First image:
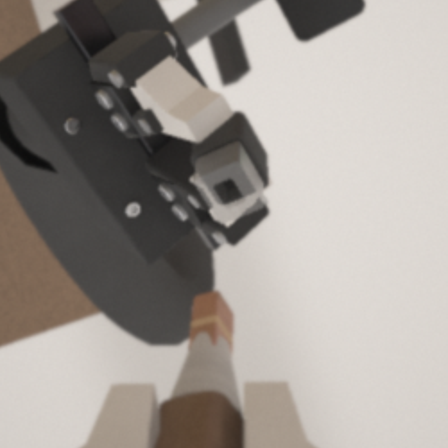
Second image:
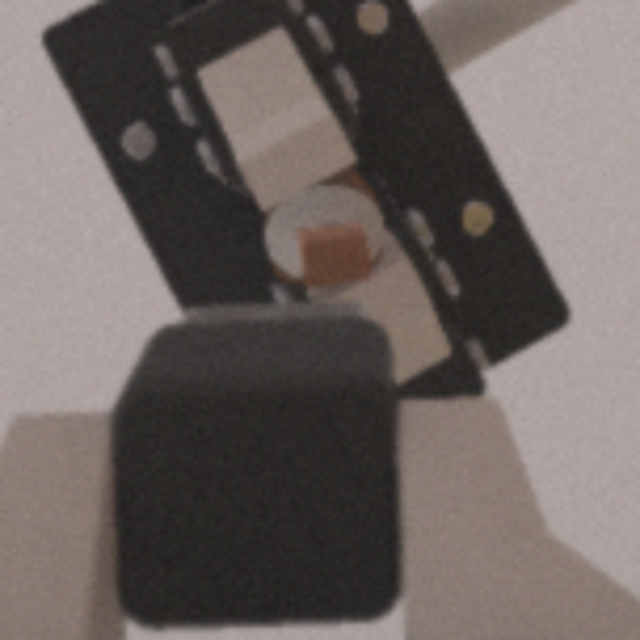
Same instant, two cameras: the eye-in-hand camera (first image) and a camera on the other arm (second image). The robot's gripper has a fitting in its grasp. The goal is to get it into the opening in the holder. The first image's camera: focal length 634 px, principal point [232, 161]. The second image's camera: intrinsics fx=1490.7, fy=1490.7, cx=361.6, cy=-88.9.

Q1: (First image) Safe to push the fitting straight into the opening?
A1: Not yet. Swing the fitting's rear end 6 degrees toward the viewer, pivoting on its leading end. Roll it 4 degrees anticlockwise, as seen from its rear end. Shift the fitting 1.8 mm to the right and 3.2 mm away from the viewer. Then guide it straight in.
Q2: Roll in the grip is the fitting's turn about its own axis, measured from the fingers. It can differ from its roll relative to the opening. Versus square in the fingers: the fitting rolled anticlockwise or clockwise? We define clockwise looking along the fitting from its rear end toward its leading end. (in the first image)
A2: Anticlockwise
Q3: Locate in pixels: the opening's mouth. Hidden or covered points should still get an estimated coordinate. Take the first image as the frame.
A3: [229, 193]
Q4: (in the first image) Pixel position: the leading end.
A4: [214, 305]
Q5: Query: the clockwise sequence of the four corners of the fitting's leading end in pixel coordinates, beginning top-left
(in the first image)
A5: [193, 296], [218, 289], [235, 314], [210, 321]
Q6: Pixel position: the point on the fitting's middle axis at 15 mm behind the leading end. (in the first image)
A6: [208, 379]
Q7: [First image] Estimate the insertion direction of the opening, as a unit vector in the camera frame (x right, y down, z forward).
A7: [0.02, -0.50, 0.87]
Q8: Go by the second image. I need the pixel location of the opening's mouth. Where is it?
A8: [278, 383]
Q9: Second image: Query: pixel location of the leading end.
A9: [336, 260]
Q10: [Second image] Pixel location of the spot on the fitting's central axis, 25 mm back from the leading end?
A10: [323, 229]
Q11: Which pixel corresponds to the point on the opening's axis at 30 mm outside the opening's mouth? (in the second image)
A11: [296, 288]
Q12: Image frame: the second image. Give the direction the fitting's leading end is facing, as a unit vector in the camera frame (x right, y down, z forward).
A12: [0.08, -0.08, -0.99]
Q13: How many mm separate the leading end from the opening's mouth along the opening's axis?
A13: 40.8 mm
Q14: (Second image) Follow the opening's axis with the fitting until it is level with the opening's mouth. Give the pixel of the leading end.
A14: [327, 380]
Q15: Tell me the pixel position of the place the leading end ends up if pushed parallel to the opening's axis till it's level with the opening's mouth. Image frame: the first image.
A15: [222, 181]
